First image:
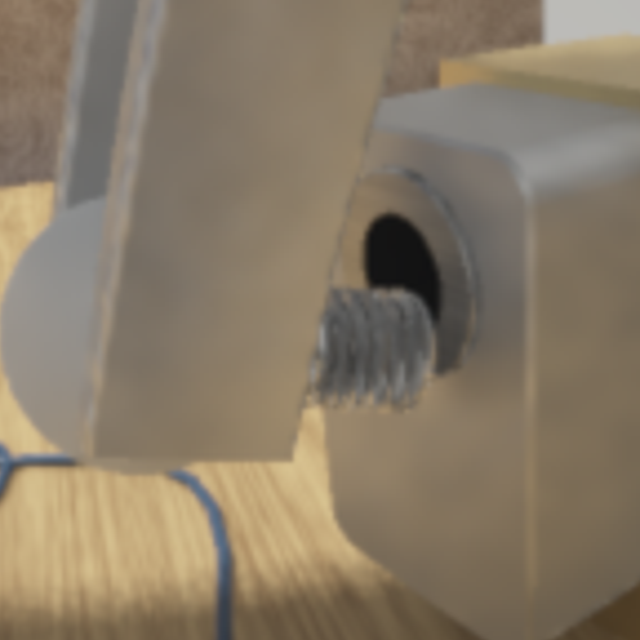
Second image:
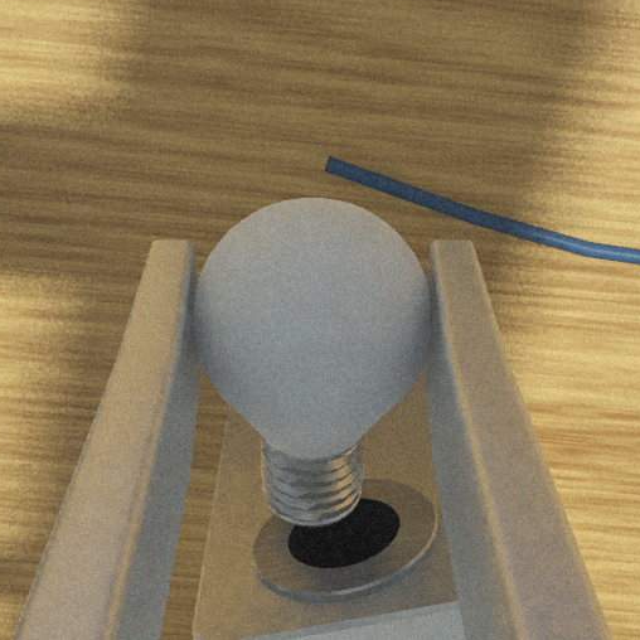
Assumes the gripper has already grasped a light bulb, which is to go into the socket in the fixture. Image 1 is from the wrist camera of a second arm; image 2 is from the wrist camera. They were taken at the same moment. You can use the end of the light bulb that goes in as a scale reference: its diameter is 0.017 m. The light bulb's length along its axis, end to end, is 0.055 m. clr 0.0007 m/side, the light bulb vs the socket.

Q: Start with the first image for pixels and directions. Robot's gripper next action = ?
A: Tilt the light bulb's back end 20° toward the bottom of the picture and 4° toward the viewer, pivoting on its leading end. Move the light bulb 10.3 mm toward the top of the picture. Then slide it straight in.
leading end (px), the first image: (407,352)
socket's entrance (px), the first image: (400,276)
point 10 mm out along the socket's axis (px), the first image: (341,294)
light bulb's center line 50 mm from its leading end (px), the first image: (41,326)
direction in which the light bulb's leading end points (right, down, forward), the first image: [0.86, 0.11, 0.49]
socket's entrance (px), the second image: (343,531)
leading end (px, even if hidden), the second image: (312,490)
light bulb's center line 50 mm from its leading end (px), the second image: (312,251)
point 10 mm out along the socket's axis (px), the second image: (329,479)
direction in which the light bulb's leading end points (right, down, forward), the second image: [0.00, 0.77, 0.64]
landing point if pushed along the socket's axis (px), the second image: (316,504)
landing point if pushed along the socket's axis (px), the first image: (423,346)
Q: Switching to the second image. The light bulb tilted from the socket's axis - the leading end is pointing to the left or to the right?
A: left
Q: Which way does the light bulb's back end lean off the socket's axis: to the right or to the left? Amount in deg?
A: right, 10°
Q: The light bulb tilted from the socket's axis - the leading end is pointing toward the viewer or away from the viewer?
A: away
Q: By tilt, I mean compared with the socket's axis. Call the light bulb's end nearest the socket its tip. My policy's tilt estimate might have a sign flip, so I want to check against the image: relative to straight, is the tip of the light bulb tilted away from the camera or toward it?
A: The tip is tilted away from the camera.
